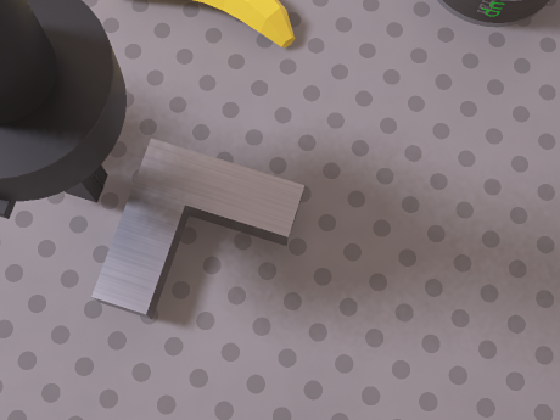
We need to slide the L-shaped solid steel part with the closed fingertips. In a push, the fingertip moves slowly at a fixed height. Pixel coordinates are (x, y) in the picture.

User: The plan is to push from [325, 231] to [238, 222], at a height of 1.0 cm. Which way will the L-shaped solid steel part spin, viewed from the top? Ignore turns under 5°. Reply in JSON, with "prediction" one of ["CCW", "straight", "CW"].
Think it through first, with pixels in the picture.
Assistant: In the picture, it goes mostly left.
The center of mass is at [188, 217].
The push's line passes through the center of mass.
Pushing left, through the center of mass, slides it with almost no turn.
Answer: {"prediction": "straight"}
